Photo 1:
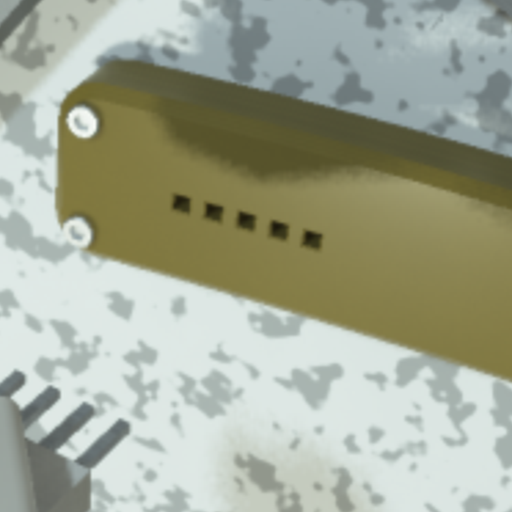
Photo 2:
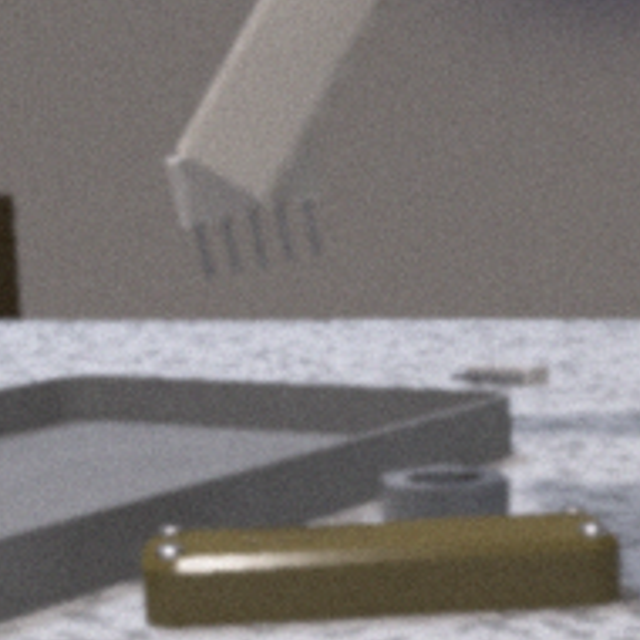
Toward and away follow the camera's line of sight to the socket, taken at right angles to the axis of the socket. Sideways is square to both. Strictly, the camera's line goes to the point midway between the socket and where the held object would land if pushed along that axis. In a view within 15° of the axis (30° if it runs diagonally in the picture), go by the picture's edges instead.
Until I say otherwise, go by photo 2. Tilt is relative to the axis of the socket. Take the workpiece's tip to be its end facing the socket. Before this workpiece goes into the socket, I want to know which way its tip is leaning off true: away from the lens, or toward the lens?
Away from the lens
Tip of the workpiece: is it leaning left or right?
Right.
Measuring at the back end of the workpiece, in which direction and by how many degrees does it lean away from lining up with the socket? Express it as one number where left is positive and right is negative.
+10.2°
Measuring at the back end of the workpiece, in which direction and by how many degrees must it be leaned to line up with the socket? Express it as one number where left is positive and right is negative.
-10.2°
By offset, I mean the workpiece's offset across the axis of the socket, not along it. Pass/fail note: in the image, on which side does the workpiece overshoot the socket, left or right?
Left
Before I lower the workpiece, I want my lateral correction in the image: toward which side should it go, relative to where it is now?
The right.
